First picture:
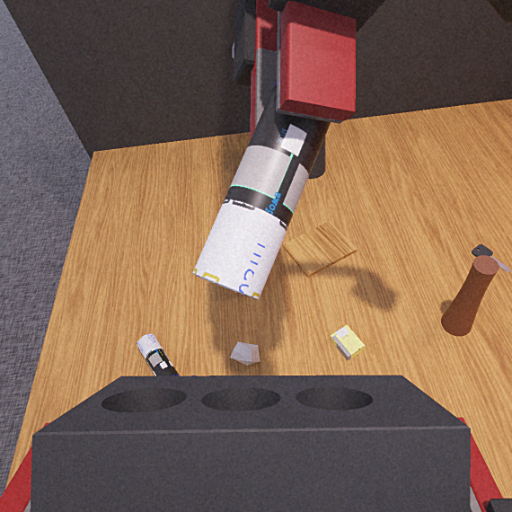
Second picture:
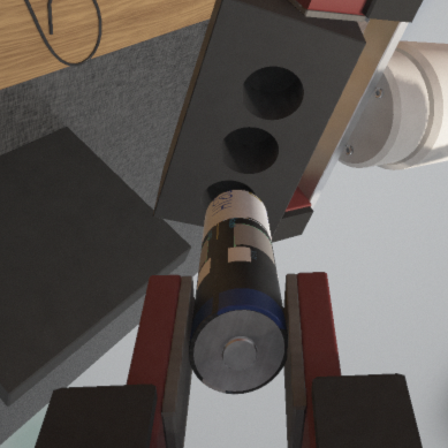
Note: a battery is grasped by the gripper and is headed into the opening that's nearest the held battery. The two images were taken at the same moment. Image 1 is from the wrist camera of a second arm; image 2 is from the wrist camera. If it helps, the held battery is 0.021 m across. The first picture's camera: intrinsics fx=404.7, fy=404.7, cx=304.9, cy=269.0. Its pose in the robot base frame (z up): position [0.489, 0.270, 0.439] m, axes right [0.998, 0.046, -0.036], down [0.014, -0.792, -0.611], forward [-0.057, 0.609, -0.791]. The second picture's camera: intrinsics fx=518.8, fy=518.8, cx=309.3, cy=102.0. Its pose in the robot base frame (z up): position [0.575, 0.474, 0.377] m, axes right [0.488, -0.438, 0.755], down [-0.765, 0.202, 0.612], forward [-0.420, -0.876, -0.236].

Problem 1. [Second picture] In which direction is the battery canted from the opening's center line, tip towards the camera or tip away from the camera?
Away
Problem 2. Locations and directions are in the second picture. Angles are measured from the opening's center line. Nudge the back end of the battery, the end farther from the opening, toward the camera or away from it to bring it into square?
Away from it
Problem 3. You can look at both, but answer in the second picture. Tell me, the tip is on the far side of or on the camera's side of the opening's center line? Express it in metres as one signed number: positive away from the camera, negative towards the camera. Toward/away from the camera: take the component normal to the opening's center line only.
+0.0045
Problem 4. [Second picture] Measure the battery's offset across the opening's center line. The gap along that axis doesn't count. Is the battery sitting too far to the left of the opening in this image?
Yes
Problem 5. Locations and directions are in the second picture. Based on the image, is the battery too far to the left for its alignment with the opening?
Yes
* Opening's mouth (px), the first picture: [241, 398]
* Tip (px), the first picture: [225, 287]
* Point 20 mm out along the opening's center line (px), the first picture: [242, 329]
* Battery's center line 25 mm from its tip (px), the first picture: [257, 212]
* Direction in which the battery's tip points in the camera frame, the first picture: [-0.37, 0.92, -0.13]
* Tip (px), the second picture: [236, 218]
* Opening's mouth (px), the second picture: [249, 151]
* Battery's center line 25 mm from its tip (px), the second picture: [237, 252]
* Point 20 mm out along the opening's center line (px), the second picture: [249, 185]
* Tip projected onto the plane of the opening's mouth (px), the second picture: [238, 160]
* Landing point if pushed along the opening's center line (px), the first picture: [223, 395]
